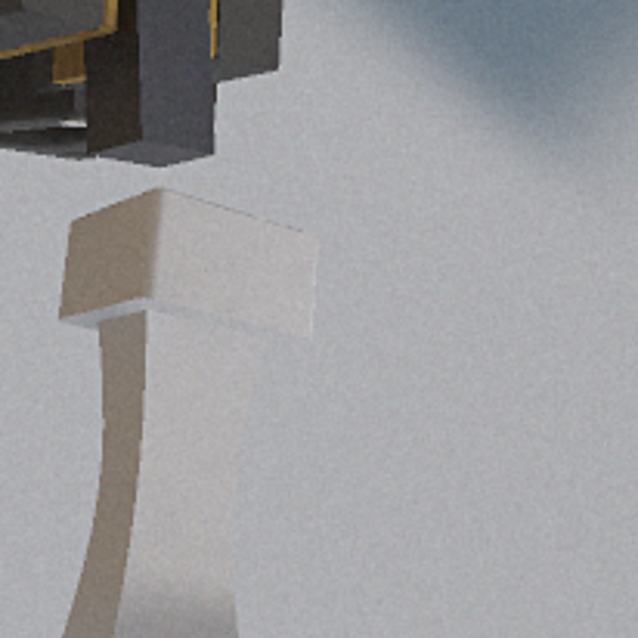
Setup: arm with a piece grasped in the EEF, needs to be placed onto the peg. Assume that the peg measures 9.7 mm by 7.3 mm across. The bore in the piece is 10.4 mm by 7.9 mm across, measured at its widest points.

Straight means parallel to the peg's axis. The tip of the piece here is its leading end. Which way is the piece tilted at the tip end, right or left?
Right
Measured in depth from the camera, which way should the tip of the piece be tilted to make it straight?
Toward the camera
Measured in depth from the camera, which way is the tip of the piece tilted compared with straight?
Away from the camera
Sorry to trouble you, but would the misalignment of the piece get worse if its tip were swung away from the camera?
Yes
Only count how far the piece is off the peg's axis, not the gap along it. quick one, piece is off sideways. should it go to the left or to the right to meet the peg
to the left
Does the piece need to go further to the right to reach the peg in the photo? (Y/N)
N
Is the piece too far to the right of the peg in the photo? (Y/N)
Y
